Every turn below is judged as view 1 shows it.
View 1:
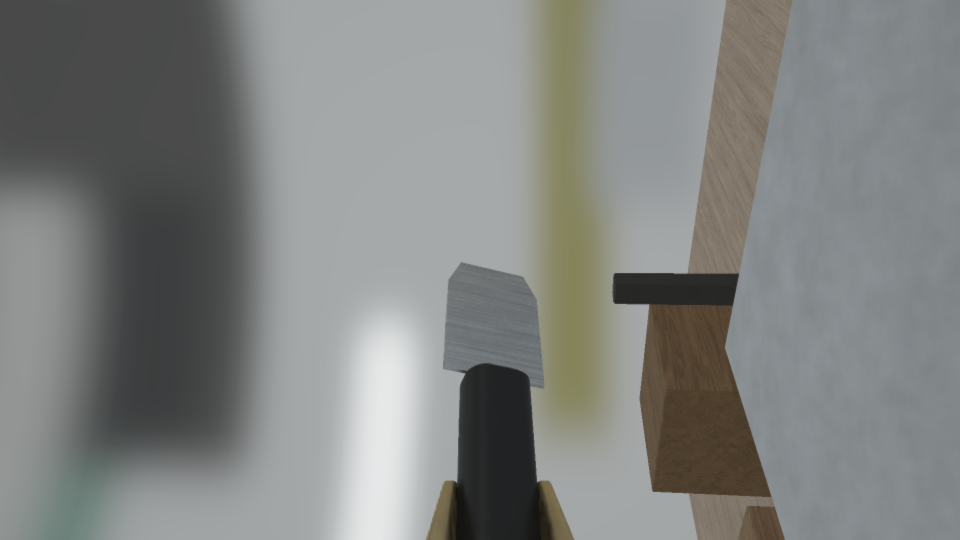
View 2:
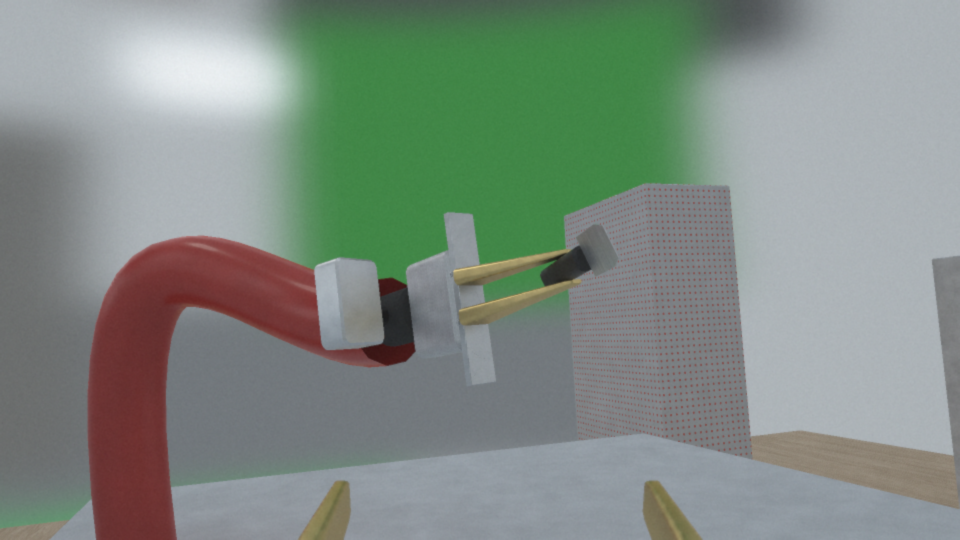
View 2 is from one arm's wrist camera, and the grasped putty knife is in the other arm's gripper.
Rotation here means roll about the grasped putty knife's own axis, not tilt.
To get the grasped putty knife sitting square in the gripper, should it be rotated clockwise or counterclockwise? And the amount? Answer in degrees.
Counterclockwise, 17.6°
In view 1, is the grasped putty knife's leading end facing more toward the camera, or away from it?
Away
